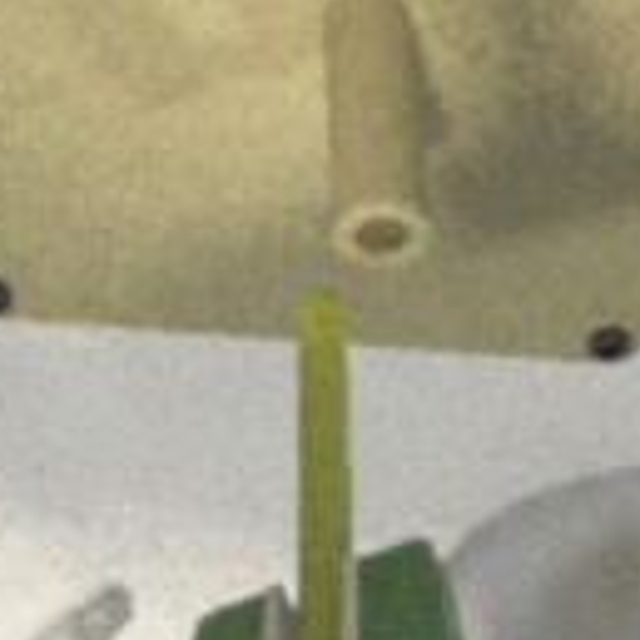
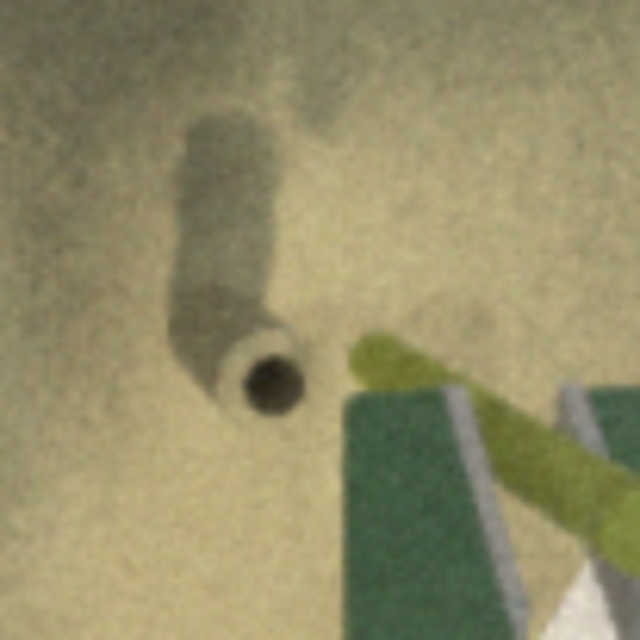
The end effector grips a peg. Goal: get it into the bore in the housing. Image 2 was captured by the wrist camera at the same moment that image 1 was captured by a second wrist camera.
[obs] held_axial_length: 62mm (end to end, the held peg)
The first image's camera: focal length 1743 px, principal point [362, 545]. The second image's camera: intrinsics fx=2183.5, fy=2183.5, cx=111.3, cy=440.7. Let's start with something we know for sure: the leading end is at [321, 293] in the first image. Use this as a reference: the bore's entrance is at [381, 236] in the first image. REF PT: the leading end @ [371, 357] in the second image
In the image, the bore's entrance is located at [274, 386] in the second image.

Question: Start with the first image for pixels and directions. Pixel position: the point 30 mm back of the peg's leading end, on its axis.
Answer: [325, 539]

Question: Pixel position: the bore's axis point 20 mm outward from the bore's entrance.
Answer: [392, 393]

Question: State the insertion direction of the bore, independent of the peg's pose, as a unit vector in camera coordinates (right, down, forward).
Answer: [-0.05, -0.84, 0.54]

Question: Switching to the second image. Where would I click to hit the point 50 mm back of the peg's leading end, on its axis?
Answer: [572, 486]

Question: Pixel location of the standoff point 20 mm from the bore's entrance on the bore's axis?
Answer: [322, 429]

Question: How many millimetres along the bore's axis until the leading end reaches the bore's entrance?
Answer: 2.6 mm

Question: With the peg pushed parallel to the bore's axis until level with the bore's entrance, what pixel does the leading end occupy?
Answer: [364, 352]

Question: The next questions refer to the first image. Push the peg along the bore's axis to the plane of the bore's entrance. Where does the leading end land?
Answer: [320, 274]

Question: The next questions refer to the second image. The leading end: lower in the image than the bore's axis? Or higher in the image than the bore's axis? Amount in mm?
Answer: higher, 2.8 mm

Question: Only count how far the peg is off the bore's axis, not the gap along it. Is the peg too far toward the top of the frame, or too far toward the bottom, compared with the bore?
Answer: Too far toward the top

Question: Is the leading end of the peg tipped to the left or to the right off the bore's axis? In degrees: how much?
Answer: left, 1°

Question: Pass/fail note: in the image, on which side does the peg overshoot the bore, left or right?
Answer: Right

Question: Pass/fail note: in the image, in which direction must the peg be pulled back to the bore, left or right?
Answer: Left

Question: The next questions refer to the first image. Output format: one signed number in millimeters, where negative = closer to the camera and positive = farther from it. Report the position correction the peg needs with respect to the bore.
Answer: -5.2
